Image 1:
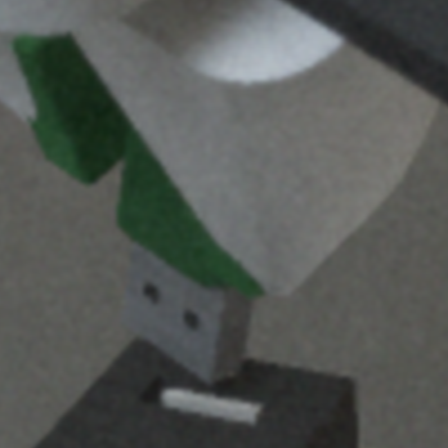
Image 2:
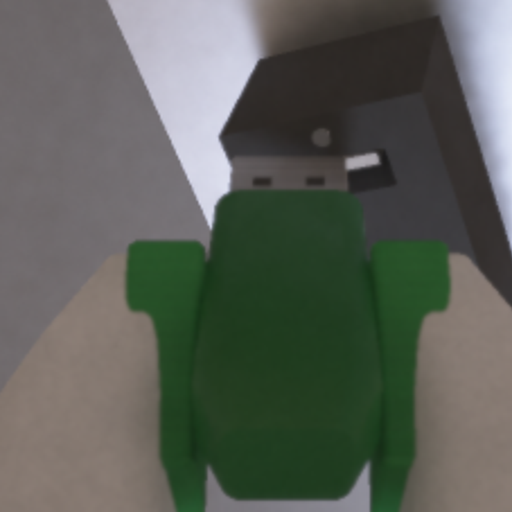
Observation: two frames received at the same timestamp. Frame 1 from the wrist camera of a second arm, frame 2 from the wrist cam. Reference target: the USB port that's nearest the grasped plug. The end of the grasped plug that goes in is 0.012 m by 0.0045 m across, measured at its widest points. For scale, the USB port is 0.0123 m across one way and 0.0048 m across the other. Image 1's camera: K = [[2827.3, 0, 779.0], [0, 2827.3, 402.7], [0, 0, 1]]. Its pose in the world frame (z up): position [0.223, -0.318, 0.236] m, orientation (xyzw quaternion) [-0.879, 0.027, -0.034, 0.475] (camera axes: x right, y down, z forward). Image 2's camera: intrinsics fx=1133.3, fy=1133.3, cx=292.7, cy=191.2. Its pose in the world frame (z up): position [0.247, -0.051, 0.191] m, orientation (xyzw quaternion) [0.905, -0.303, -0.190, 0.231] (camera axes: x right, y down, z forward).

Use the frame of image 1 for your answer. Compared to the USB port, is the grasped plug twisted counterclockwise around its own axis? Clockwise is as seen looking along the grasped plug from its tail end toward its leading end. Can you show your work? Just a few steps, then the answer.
Across its leading end, its midline runs from [137, 314] to [226, 377]
Matched to the USB port, that would run from [124, 323] to [239, 368]
So it's rolled about 19° clockwise
Final answer: no
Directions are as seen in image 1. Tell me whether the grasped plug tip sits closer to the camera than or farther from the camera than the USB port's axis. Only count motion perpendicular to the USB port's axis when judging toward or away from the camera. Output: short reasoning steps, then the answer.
Image 1: leading end at [181, 346], USB port at [206, 398]
Image 2: leading end at [288, 175], USB port at [337, 177]
Let g be the gap along the axis, d the offset away from image 1's camera, and s the offset to the right in image 1
s ≈ -1.9 mm
In image 1 it looks 5.2 mm out along the axis: 0.84 g + 0.54 d = 5.2
In image 2 it looks -5.0 mm across the axis (right is positive): -0.89 d + 0.46 s = -5.0
Solving: g = 3.2 mm, d = 4.6 mm
Final answer: farther
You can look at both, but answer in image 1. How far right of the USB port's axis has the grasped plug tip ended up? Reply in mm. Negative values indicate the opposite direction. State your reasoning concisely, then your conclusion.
Leading end at [181, 346], USB port at [206, 398]
Gap along the axis ≈ 3.2 mm
Pushed straight in, it lands at [184, 374]
Its miss has a component of 20.1 px left
Scale that way ≈ 10.73 px/mm
Offset = 20.1 / 10.73 = 1.9 mm
Final answer: -1.9
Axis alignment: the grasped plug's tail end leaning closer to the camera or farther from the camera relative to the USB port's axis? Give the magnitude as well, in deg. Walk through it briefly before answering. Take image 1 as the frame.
If it were straight, the grasped plug would be seen about 58° from end-on
It's seen about 53° from end-on
Its tail end leans 58 - 53 = 5° closer to the camera, so its leading end points farther from the camera
Final answer: 5° closer
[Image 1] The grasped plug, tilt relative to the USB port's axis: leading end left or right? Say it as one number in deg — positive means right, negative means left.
-11
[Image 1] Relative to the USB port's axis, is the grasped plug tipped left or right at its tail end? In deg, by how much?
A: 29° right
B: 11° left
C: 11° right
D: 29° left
C
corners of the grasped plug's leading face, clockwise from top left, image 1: [119, 322], [154, 306], [243, 369], [209, 386]
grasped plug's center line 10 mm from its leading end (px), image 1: [194, 260]
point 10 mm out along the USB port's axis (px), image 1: [198, 308]
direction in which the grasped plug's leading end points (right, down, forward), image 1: [-0.24, 0.78, 0.57]
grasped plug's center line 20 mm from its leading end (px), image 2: [288, 277]
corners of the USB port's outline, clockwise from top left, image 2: [278, 169], [384, 147], [397, 185], [292, 205]
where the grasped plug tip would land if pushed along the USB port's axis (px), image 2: [295, 159]
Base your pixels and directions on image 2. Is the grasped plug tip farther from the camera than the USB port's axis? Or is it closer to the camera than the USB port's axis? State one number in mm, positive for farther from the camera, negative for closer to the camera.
-0.3
